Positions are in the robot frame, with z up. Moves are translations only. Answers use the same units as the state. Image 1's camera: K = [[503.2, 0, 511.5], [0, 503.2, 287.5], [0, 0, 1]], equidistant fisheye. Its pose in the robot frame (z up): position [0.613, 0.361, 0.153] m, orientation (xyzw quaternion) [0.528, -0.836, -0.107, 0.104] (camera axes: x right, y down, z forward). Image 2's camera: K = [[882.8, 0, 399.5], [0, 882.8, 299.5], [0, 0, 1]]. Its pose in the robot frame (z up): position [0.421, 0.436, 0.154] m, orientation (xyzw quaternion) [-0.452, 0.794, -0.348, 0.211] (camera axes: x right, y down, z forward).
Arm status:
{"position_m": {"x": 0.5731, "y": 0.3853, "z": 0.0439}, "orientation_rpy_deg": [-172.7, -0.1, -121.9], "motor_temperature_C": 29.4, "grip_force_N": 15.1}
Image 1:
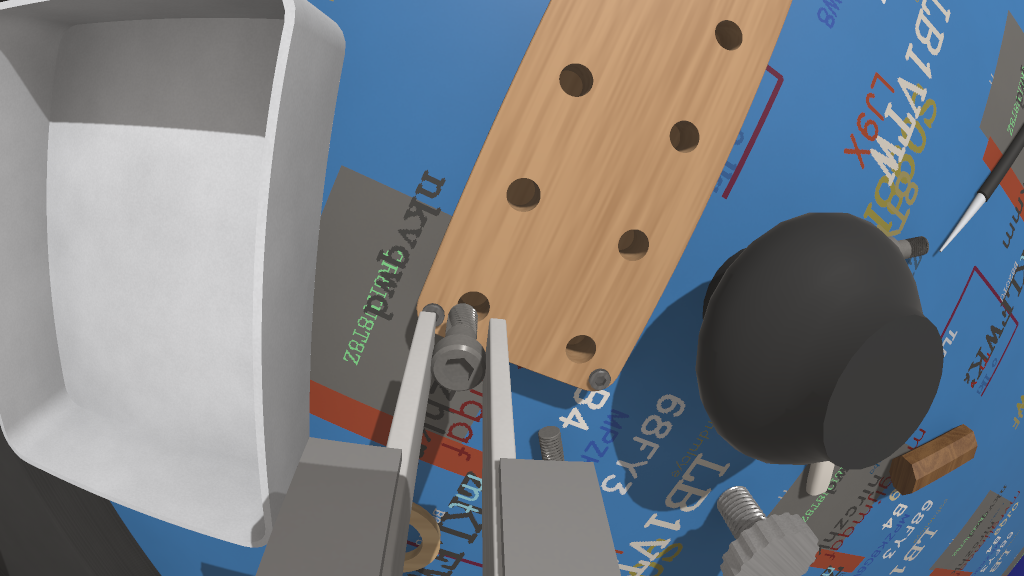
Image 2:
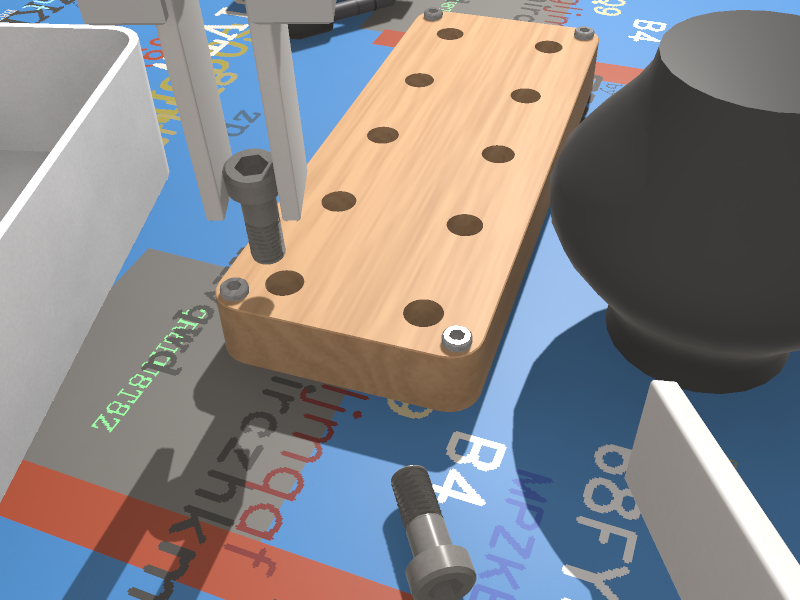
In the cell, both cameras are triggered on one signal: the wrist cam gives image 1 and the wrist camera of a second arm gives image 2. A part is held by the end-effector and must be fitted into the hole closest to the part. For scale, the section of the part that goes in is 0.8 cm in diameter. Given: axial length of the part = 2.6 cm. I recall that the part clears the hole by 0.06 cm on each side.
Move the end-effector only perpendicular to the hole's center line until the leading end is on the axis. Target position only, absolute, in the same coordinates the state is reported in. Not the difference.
{"x": 0.5715, "y": 0.3831, "z": 0.0439}
